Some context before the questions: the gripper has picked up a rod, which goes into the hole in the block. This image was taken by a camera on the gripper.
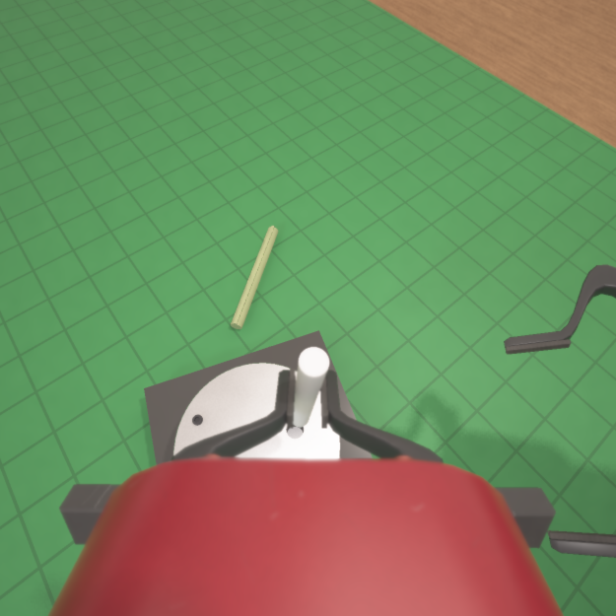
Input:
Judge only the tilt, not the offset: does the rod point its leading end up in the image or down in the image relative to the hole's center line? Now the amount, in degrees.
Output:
1 degree down
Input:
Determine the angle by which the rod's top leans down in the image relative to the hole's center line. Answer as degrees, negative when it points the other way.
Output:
-1
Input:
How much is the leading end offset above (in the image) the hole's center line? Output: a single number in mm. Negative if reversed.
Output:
0.1
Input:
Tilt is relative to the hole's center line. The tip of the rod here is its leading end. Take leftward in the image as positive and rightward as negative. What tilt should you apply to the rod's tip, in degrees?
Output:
-2°
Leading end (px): (300, 417)
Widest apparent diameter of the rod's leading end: 20 px
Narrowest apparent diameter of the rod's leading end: 19 px
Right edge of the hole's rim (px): (304, 429)
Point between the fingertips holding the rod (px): (307, 374)
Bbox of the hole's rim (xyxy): [286, 419, 304, 438]
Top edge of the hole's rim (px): (295, 419)
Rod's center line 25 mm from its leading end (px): (304, 401)
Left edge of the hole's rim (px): (286, 429)
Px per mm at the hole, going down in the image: 2.3
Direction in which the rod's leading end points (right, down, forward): [-0.07, 0.50, 0.86]
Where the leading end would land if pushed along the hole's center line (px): (299, 429)
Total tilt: 3 degrees
